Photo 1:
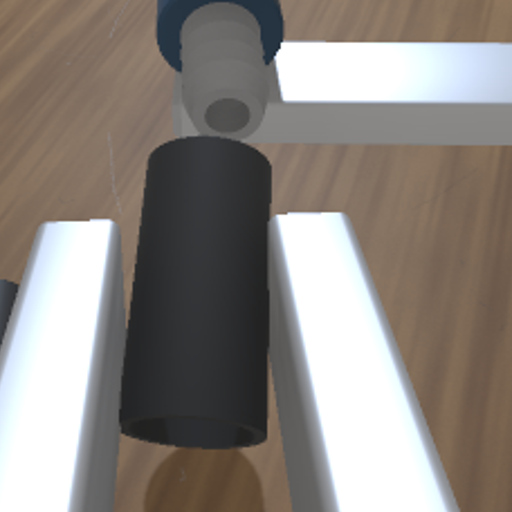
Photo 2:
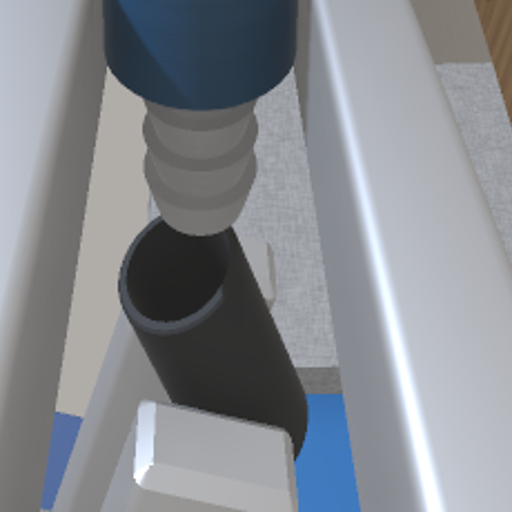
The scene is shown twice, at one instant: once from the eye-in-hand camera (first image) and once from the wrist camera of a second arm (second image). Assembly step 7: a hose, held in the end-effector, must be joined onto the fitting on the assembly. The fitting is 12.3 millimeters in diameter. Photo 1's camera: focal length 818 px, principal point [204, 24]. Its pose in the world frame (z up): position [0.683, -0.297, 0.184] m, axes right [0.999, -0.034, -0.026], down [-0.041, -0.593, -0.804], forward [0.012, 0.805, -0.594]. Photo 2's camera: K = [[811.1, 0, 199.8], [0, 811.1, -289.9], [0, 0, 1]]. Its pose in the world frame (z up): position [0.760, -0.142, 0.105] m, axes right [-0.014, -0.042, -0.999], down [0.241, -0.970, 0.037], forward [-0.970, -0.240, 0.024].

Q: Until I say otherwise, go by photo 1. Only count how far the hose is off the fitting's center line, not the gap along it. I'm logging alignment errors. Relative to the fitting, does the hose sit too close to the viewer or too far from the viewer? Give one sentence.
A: It sits too close to the viewer.

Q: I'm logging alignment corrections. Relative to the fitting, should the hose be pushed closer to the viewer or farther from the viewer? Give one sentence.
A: It should be pushed farther from the viewer.

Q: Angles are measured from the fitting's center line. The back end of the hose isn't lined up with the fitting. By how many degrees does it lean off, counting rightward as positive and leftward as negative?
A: -7°

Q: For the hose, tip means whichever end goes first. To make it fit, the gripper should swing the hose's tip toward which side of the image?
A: Left

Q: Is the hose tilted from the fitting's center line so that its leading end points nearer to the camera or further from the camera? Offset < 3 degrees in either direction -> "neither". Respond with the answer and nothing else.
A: nearer
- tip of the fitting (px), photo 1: [227, 115]
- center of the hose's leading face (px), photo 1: [209, 165]
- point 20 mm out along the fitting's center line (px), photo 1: [237, 229]
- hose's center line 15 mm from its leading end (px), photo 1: [201, 288]
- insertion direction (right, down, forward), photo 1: [-0.03, -0.56, 0.83]
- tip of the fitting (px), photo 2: [200, 197]
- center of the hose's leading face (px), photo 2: [177, 263]
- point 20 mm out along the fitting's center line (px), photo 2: [200, 340]
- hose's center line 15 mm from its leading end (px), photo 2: [217, 346]
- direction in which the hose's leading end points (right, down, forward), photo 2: [-0.31, -0.89, -0.32]
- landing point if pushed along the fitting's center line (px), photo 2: [176, 176]
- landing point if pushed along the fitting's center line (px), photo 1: [206, 101]

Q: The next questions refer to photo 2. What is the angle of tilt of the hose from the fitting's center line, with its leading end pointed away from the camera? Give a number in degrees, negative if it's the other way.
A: -6
